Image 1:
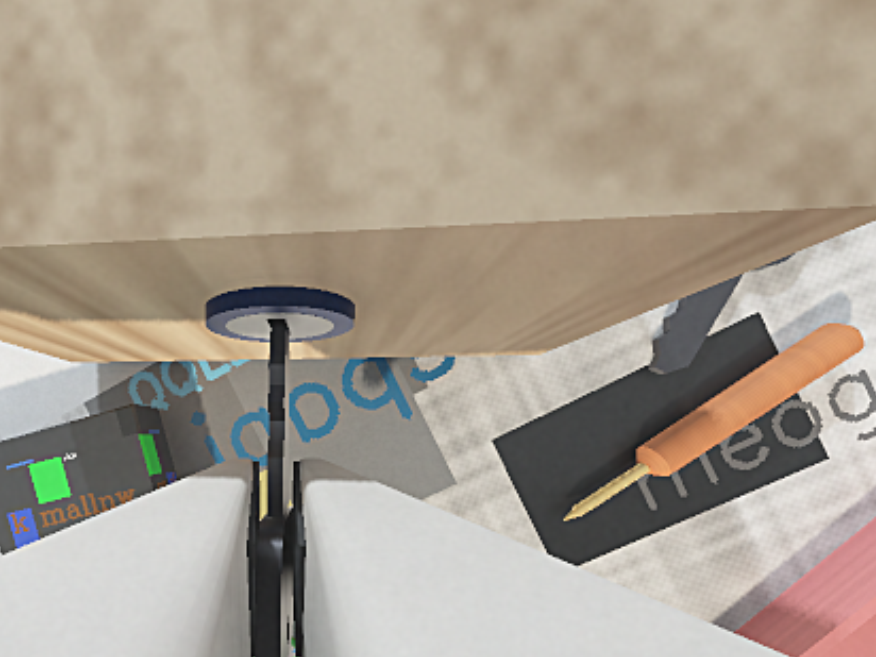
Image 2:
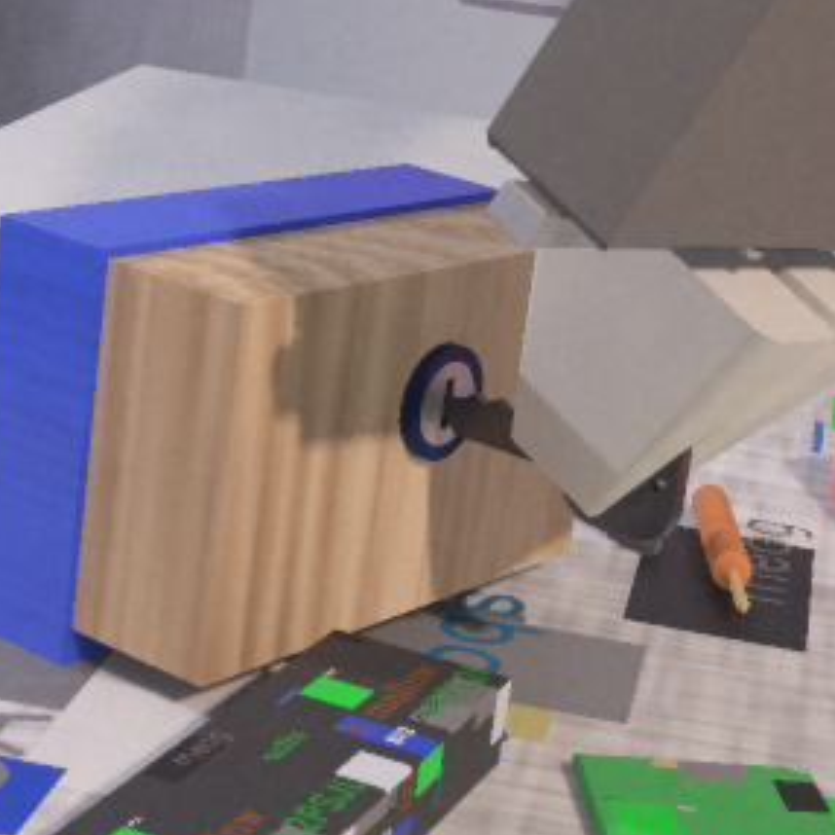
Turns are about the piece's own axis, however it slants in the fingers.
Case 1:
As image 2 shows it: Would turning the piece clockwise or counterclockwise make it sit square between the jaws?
clockwise
